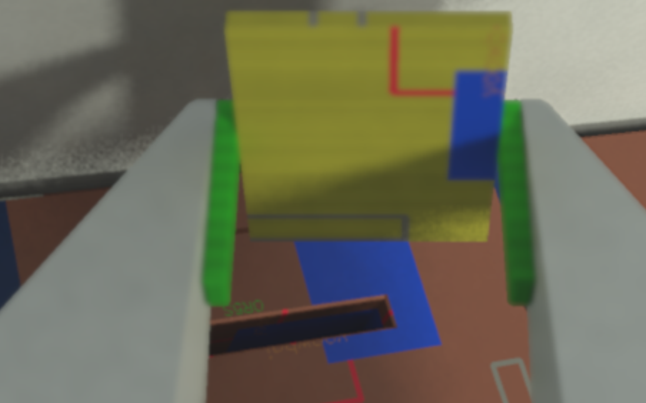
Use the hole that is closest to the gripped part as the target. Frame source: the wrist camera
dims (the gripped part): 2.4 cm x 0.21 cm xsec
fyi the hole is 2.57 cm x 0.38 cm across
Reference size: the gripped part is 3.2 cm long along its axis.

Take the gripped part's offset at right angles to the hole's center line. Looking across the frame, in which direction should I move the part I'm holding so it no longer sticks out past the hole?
To the left.
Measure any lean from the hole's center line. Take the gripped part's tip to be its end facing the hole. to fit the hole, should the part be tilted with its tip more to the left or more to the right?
left
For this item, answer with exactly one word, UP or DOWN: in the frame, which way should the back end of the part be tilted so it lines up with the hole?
DOWN
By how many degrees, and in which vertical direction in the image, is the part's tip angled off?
6° down
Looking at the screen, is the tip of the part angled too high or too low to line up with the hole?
Too low
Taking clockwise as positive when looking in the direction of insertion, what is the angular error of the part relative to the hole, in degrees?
17°
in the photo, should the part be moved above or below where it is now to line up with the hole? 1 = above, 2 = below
1
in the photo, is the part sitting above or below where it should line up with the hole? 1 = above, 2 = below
2
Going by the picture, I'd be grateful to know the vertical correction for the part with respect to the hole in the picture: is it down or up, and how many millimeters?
Up, 1.2 mm
